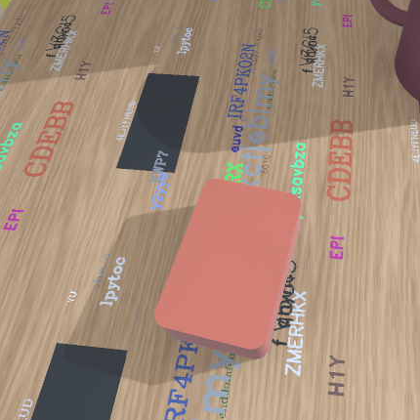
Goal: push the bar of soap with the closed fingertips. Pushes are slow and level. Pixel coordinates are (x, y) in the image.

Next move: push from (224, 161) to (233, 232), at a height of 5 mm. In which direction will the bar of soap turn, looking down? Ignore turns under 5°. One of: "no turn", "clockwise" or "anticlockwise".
no turn
